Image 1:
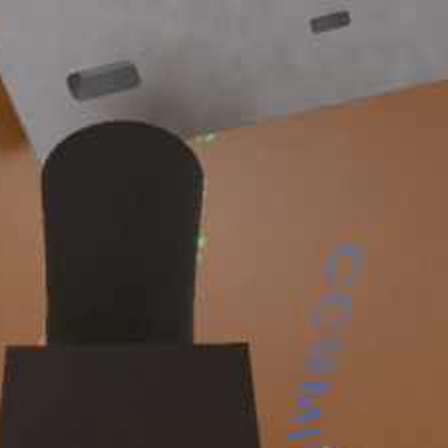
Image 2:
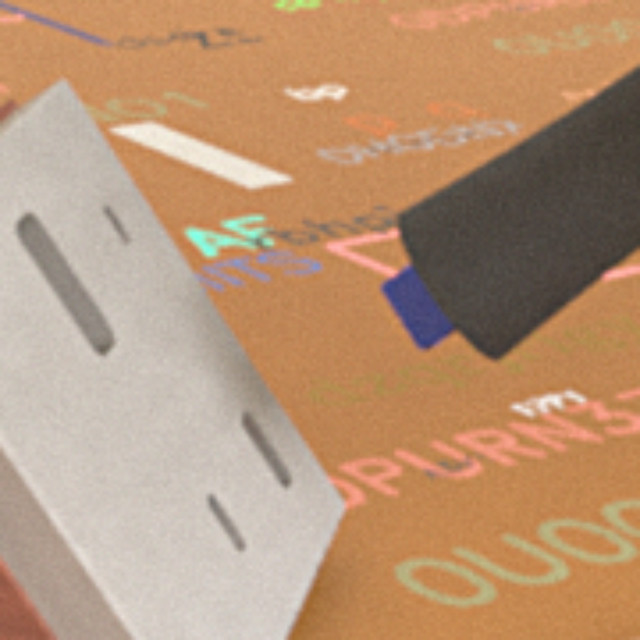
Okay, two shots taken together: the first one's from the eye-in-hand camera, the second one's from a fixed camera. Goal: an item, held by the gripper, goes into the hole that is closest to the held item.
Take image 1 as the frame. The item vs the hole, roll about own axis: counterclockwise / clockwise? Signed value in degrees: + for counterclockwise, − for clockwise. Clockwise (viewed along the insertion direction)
-18
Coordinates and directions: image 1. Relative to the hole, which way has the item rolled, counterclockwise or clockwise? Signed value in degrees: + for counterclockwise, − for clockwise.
-18
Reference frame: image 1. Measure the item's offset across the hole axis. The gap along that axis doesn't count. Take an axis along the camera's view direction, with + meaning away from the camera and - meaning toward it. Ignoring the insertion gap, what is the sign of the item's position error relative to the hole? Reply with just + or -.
-
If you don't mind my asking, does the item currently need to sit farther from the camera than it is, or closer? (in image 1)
farther
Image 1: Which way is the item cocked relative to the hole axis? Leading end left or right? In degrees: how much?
5° left
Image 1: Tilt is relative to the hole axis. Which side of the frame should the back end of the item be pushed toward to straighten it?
Left
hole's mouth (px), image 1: [103, 80]
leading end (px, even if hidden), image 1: [122, 153]
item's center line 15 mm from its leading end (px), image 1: [121, 238]
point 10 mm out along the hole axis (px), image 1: [94, 125]
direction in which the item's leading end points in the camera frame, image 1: [0.02, -0.78, 0.63]
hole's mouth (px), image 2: [266, 450]
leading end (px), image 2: [403, 318]
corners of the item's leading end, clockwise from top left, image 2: [378, 287], [387, 286], [427, 349], [419, 351]
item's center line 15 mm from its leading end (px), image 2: [525, 234]
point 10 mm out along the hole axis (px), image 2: [344, 407]
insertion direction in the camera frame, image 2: [-0.77, 0.42, 0.48]
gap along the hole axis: 21 mm
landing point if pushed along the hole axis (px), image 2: [232, 414]
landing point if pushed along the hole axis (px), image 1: [139, 52]
